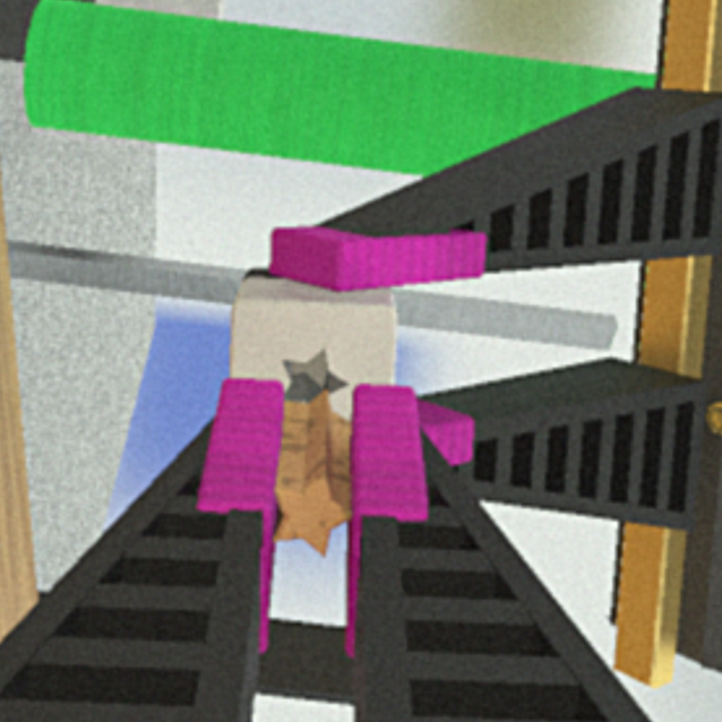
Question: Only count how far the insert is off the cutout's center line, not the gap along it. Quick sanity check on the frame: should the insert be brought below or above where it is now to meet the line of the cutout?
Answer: Above
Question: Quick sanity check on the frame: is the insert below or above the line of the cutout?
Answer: Below
